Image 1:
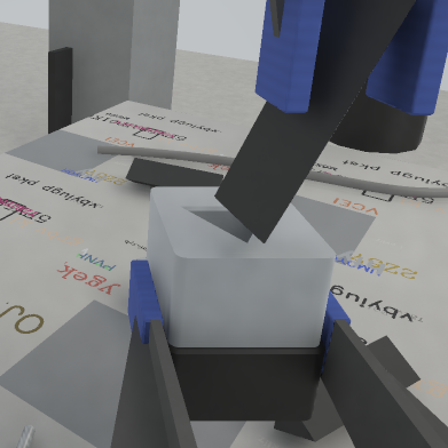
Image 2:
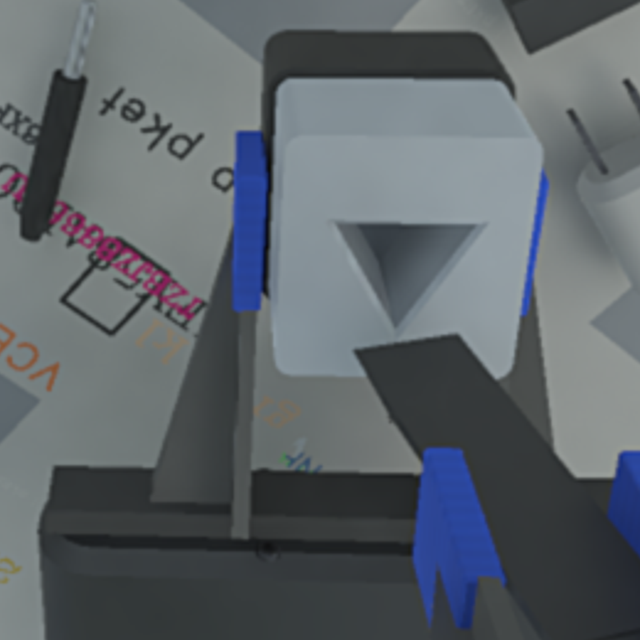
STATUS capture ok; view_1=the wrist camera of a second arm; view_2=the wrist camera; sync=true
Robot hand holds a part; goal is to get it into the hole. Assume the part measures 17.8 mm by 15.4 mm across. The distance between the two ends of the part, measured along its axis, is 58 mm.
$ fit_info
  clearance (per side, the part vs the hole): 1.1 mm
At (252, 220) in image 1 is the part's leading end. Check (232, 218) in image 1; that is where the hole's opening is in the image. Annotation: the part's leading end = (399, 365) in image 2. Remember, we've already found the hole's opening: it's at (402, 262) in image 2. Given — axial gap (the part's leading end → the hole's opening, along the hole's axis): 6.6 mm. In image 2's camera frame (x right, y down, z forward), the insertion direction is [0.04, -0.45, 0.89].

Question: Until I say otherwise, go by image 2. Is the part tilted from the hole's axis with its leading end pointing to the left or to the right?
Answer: Left
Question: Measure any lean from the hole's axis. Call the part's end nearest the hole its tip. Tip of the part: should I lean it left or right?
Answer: Right.
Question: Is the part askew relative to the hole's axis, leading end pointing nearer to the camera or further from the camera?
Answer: Nearer
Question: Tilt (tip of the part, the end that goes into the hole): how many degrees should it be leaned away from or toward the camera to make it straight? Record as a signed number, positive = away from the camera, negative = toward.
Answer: 13°
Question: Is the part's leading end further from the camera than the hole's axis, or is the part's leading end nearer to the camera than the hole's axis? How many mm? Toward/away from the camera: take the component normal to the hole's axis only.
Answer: 14 mm further
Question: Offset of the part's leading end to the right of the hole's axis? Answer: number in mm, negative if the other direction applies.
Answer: -5
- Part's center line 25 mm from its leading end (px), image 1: (306, 129)
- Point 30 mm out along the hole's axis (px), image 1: (245, 107)
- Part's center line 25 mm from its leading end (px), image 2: (479, 476)
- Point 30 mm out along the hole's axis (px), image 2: (433, 368)
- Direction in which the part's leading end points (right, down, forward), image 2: [-0.29, -0.53, 0.80]
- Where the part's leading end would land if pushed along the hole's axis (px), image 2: (393, 343)
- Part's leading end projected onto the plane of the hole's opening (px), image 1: (248, 244)
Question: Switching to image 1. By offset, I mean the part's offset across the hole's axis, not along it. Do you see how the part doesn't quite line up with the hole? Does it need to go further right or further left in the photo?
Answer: It needs to go further left.
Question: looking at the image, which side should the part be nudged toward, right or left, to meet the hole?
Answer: left
